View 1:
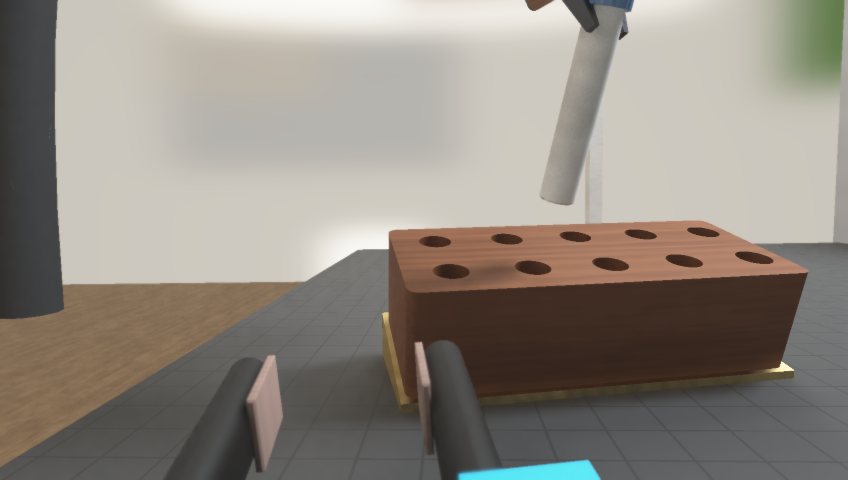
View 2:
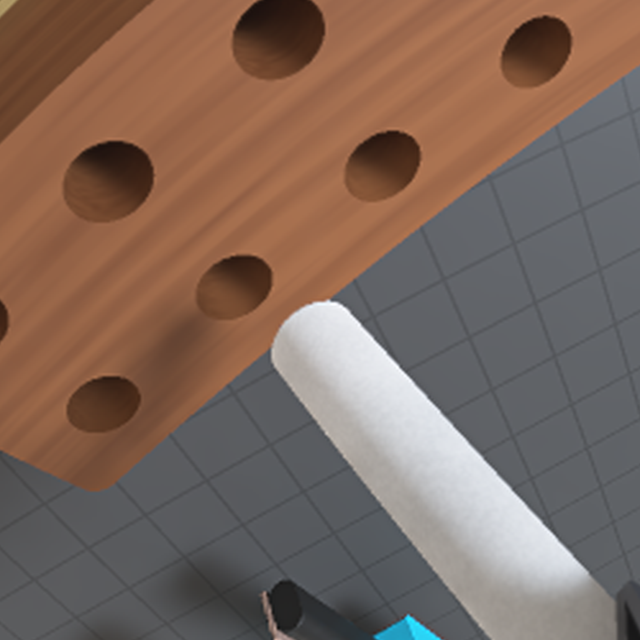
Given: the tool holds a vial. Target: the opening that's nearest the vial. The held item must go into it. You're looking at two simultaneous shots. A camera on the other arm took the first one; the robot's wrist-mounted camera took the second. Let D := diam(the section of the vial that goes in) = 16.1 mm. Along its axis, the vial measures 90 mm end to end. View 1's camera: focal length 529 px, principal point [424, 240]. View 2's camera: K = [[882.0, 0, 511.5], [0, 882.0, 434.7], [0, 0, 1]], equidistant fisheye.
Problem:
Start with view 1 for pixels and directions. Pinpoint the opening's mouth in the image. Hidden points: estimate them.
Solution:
[532, 267]
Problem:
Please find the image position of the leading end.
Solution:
[556, 200]
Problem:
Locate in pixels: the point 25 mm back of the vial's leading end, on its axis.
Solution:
[570, 146]
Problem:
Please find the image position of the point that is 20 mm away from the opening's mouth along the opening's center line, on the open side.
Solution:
[537, 226]
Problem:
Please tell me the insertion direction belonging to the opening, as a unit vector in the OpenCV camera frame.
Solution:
[-0.03, 0.94, 0.34]
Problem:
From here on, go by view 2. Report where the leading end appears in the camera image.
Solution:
[309, 336]
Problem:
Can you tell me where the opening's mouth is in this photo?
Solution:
[234, 288]
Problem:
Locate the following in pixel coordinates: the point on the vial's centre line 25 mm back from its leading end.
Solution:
[384, 426]
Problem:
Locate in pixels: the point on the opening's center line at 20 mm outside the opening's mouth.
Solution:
[265, 351]
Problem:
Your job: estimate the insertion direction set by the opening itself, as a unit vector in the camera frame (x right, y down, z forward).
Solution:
[-0.50, -0.71, 0.50]
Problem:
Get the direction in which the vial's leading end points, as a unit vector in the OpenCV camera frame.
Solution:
[-0.61, -0.63, 0.49]
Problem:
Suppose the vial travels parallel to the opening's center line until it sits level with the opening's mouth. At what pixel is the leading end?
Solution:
[256, 238]
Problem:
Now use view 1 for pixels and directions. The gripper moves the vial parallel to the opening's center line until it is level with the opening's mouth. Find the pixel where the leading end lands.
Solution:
[549, 261]
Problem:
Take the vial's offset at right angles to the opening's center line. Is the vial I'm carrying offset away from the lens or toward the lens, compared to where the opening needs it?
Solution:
It's offset away from the lens.
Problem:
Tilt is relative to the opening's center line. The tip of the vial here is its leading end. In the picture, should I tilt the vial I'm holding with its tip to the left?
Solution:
No
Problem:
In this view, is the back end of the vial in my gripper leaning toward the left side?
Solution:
No
